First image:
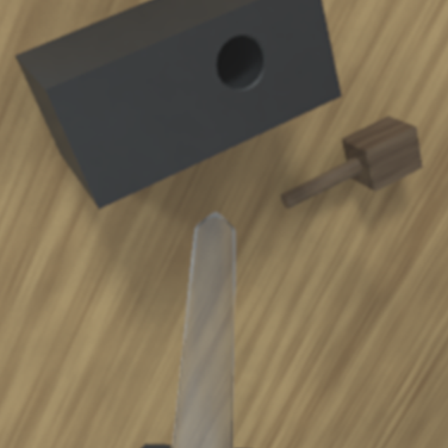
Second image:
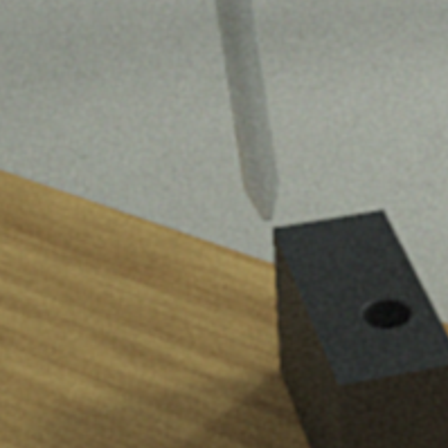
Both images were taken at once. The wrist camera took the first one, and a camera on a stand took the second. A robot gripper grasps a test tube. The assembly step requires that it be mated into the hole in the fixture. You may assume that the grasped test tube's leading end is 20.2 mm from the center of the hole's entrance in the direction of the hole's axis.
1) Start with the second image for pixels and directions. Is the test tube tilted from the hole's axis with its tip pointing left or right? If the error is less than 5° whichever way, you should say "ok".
right

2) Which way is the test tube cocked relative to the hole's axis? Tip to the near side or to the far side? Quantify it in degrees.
25° to the near side

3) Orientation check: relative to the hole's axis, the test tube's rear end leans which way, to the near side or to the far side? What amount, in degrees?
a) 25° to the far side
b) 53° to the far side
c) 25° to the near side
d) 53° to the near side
a

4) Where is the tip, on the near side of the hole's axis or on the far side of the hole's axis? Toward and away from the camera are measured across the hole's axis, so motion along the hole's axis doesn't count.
far side

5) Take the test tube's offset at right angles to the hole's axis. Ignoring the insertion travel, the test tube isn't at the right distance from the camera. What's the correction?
Bring it closer to the camera.
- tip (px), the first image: (215,216)
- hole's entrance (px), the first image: (241,63)
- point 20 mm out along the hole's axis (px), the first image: (275,76)
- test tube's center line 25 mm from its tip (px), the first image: (212,272)
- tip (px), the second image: (267,219)
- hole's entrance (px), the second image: (386,313)
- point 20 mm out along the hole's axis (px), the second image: (386,254)
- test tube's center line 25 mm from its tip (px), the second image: (253,131)
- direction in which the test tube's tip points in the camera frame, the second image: [0.13, 0.97, 0.20]
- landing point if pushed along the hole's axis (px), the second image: (270,278)
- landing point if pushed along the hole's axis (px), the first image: (188,191)
